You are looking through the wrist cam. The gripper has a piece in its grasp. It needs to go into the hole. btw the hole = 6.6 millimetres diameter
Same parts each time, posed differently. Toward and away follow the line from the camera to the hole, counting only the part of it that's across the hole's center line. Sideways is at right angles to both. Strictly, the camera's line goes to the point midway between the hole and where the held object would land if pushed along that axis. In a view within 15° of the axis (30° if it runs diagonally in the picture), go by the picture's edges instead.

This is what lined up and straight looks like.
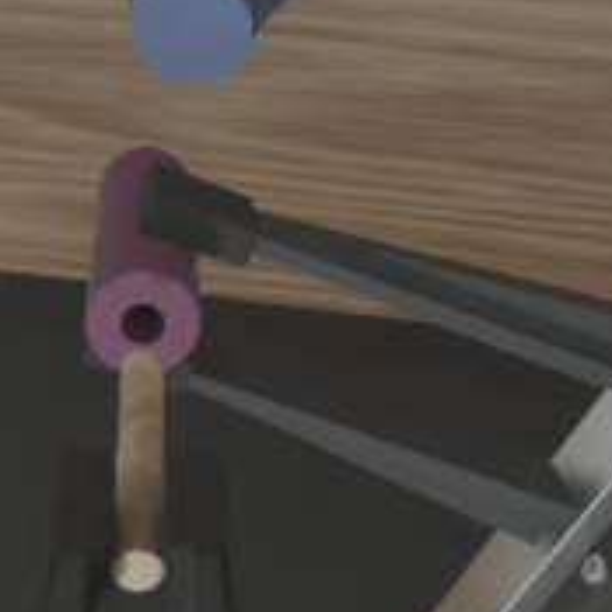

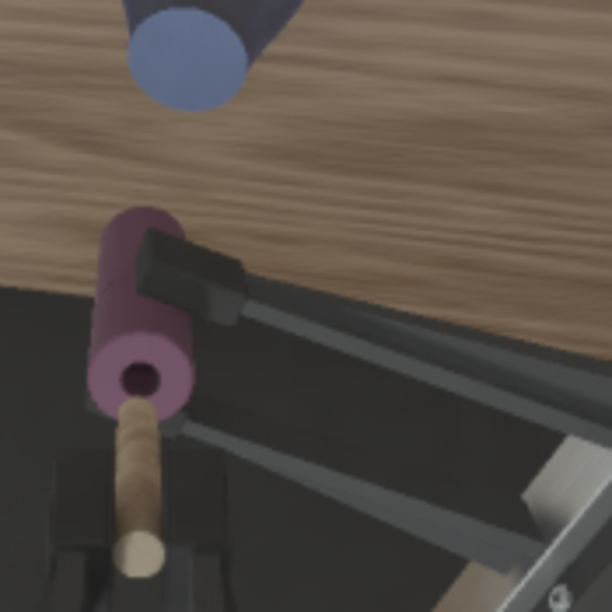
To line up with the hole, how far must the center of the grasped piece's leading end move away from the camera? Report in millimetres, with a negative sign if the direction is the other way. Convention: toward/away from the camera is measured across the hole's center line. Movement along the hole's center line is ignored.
7.2
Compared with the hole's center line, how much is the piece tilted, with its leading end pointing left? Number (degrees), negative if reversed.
1

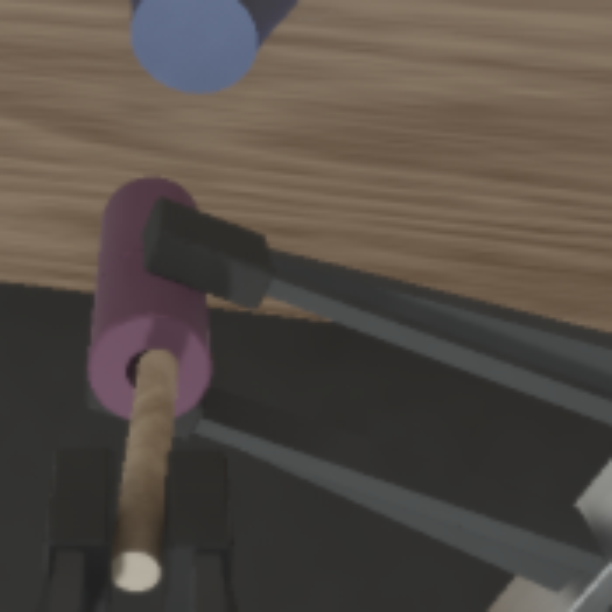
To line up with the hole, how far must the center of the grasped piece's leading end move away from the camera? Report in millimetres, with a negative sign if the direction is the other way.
0.9
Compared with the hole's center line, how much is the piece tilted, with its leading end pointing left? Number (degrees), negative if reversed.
-3

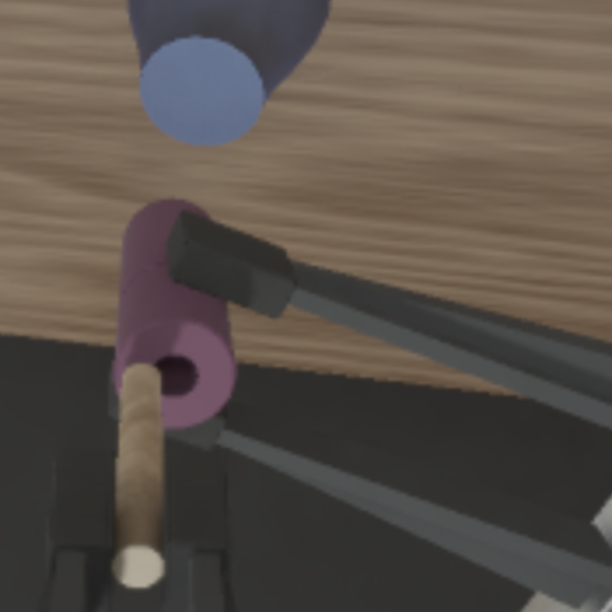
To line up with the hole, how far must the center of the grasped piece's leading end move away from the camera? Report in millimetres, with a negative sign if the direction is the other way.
0.3
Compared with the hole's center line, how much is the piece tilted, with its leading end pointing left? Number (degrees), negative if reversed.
0

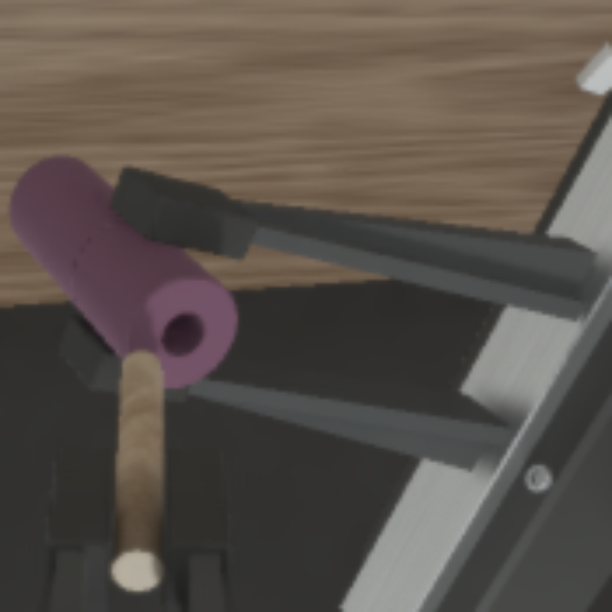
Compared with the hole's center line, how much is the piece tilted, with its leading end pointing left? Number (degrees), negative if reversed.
-19

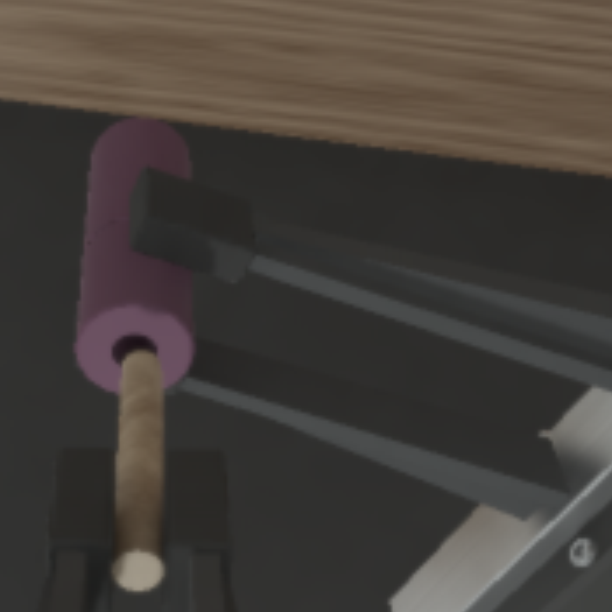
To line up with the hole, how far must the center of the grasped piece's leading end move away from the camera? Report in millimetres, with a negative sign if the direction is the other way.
3.4
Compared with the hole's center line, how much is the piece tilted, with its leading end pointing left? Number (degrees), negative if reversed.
0

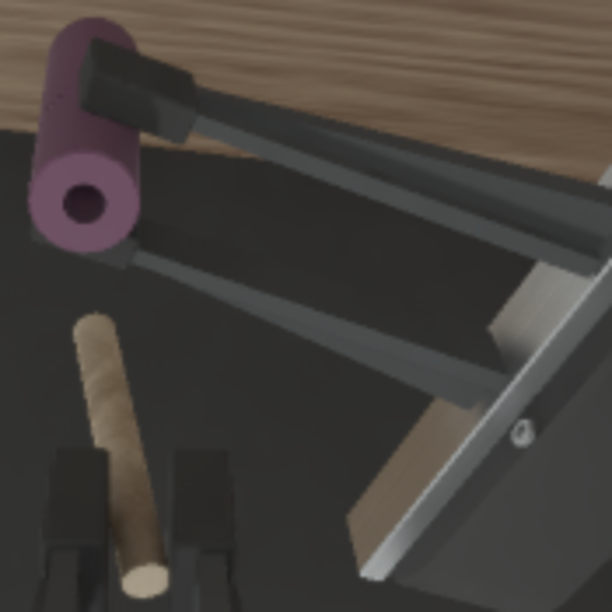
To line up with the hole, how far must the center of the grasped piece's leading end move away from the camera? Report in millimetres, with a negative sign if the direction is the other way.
-1.3
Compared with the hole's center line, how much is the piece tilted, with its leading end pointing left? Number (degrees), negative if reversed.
9
